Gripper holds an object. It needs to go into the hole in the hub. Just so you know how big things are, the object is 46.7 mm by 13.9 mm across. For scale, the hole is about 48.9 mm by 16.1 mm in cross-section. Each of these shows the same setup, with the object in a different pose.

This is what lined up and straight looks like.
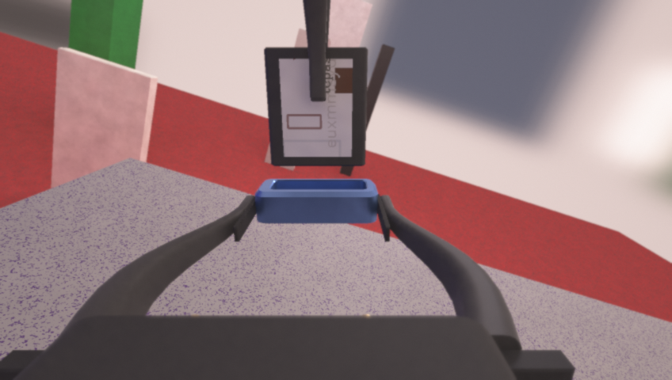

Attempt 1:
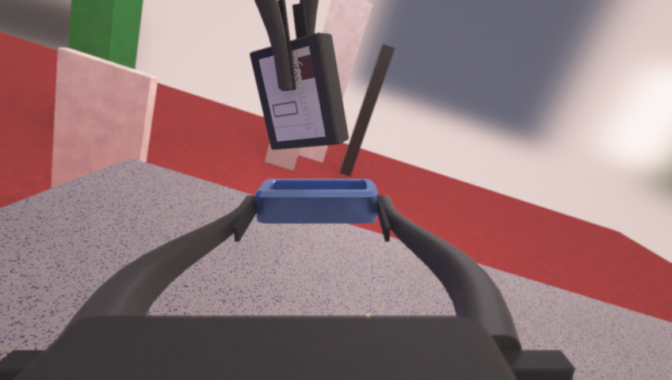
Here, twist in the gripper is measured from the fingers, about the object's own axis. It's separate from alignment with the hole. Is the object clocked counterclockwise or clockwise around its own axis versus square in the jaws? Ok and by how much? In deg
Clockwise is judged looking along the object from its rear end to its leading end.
counterclockwise, 0.4°

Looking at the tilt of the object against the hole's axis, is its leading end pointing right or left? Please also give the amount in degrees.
right, 9.6°

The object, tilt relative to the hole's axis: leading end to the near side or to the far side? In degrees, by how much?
near side, 2.9°

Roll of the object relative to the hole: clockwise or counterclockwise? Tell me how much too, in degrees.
clockwise, 28.9°

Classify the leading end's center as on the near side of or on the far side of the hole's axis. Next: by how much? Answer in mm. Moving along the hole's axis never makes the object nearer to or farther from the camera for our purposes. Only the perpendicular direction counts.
far side, 22 mm

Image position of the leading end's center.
(309, 145)

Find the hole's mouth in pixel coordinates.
(319, 184)

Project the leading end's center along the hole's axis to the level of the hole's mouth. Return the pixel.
(309, 172)

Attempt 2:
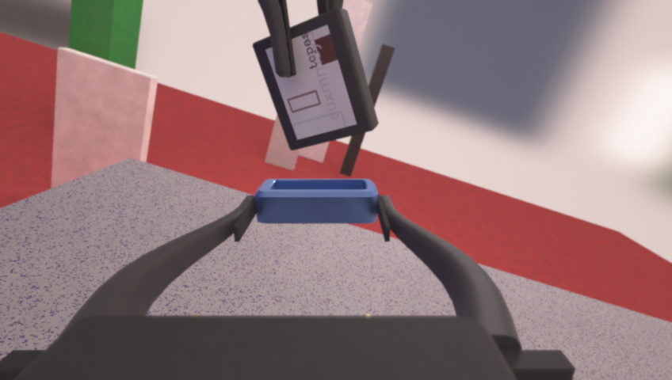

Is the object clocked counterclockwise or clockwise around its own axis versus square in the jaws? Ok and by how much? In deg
counterclockwise, 29.4°

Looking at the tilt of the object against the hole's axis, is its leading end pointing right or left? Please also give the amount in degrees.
right, 17.3°

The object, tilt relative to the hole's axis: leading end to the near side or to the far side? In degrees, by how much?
near side, 1.1°

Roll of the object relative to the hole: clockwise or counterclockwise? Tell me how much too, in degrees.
clockwise, 19.3°

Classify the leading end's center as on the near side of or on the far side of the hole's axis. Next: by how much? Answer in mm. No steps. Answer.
far side, 3 mm

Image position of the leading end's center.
(333, 138)

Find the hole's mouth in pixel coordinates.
(319, 184)

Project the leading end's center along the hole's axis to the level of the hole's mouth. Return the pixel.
(333, 182)

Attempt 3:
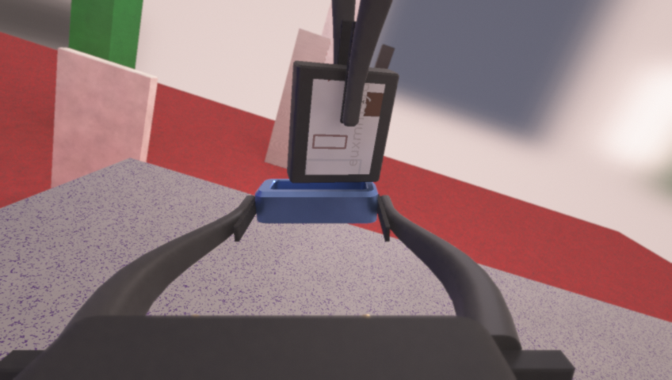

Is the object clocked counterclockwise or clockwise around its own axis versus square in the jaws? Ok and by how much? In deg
0.0°

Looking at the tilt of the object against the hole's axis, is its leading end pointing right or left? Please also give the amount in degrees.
left, 6.7°

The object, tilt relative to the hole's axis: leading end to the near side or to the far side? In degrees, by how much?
far side, 9.2°

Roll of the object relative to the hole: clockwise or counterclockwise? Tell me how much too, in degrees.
counterclockwise, 16.4°

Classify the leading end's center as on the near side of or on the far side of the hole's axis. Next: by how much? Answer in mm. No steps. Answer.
near side, 1 mm

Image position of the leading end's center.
(333, 177)

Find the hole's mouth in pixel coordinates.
(319, 184)

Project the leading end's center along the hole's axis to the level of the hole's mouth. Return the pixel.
(333, 184)

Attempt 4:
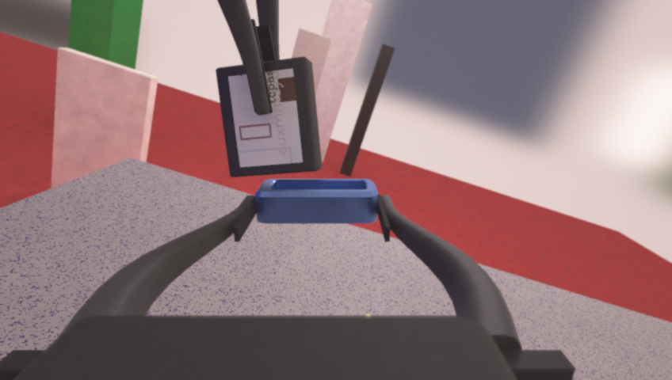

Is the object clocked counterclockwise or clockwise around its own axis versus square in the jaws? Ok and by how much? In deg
counterclockwise, 0.6°

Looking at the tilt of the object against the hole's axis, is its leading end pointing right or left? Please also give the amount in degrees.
right, 3.8°

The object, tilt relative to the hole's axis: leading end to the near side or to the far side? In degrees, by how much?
near side, 10.3°

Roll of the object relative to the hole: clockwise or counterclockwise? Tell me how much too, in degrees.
clockwise, 8.1°

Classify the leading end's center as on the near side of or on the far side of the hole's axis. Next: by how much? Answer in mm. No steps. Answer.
far side, 5 mm

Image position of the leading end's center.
(276, 173)

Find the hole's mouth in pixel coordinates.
(319, 184)

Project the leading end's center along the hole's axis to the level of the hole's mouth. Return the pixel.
(277, 183)

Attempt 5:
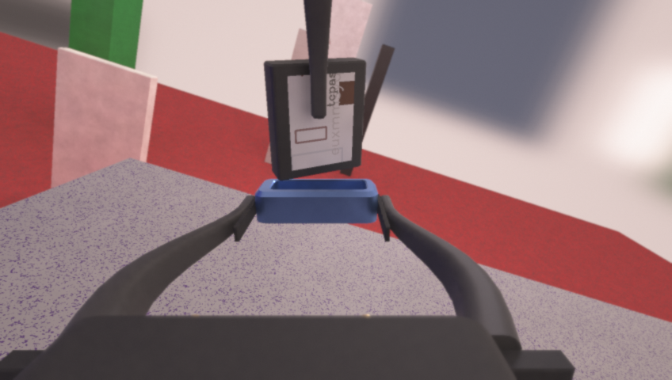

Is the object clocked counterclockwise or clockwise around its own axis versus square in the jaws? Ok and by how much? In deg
counterclockwise, 22.7°

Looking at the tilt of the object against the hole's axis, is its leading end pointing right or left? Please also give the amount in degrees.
left, 0.5°

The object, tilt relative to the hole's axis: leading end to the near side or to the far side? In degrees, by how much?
far side, 9.4°

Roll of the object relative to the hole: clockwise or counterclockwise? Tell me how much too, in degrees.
counterclockwise, 26.0°

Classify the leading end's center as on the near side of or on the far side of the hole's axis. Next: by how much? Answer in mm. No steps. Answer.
far side, 6 mm

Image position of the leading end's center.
(317, 168)

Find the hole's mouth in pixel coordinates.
(319, 184)

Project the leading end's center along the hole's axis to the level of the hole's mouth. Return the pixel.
(318, 180)
